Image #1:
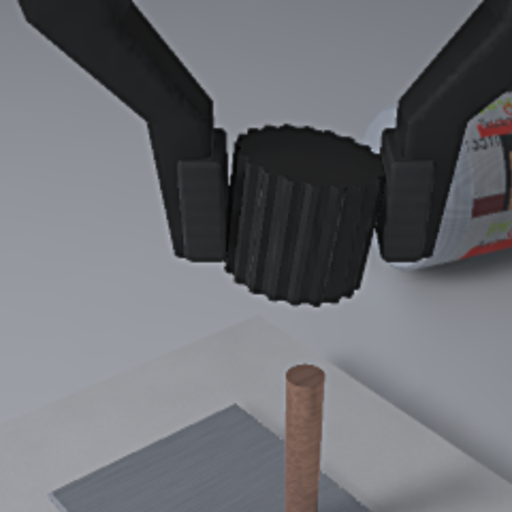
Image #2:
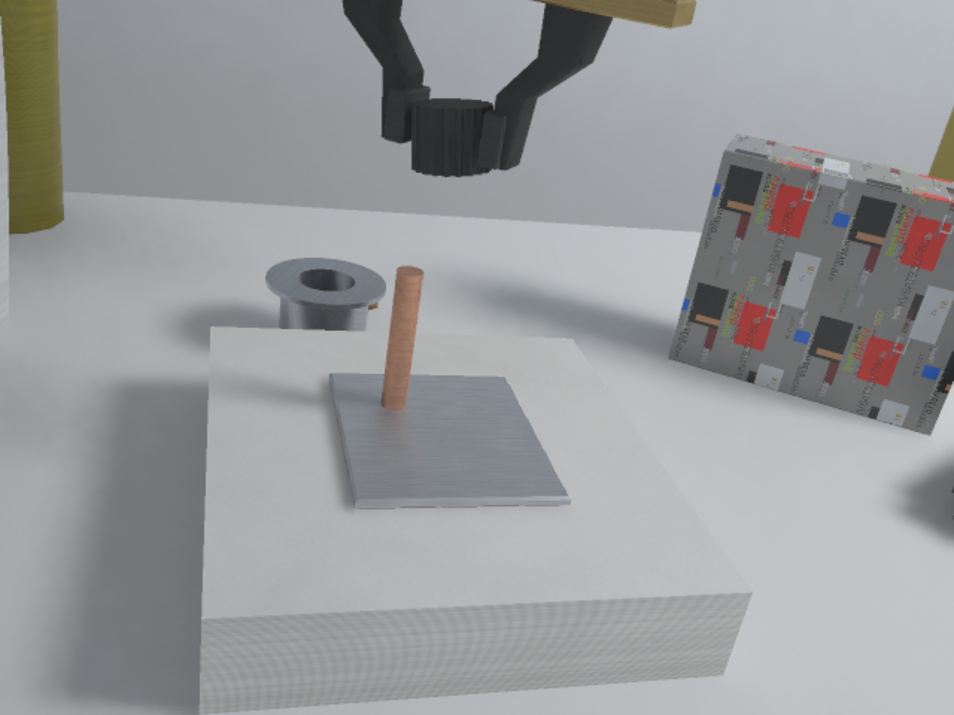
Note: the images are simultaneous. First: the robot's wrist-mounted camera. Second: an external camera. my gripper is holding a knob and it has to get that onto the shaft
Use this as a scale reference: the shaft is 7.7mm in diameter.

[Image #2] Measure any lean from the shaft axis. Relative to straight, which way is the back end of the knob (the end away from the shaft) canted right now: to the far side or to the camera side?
Far side

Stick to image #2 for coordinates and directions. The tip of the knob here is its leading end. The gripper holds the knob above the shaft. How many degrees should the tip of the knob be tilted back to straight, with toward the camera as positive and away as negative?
-4°

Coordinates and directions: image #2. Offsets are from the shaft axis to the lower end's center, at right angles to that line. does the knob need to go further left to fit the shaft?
yes

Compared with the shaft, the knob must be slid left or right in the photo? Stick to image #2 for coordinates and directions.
Left

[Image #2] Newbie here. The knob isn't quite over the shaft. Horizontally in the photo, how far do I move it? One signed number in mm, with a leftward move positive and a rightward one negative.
+7.7 mm

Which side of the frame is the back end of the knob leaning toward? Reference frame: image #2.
Left

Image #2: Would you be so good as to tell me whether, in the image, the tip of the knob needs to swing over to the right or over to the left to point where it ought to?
It needs to swing 8° over to the left.

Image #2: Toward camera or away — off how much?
8.8 mm away from the camera.
